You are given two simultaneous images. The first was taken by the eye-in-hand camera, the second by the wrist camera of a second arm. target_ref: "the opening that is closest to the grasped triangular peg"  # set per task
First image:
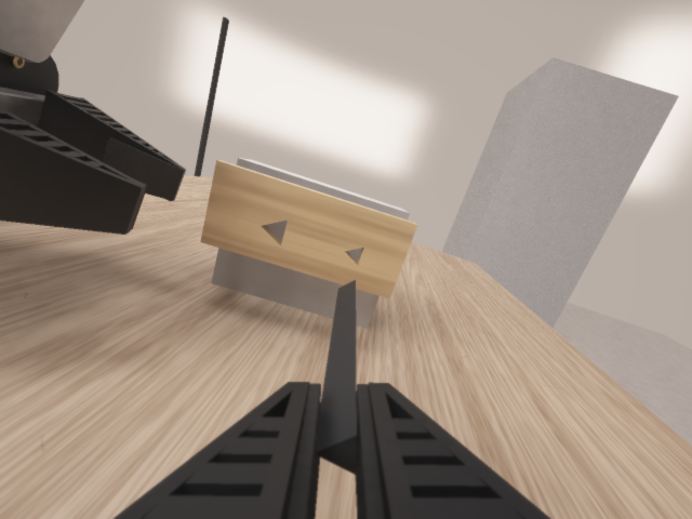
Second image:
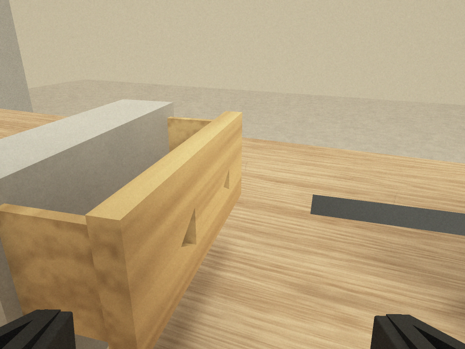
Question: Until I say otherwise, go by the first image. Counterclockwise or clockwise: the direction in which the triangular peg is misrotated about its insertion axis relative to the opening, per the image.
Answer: counterclockwise
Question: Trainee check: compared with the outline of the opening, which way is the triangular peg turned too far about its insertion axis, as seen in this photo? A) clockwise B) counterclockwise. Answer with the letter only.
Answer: B
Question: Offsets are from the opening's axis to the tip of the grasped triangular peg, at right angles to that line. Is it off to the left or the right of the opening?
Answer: left
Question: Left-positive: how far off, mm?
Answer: 3.3 mm
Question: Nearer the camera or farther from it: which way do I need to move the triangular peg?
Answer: Nearer the camera.
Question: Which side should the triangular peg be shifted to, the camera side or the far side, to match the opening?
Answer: The camera side, 4.3 mm.
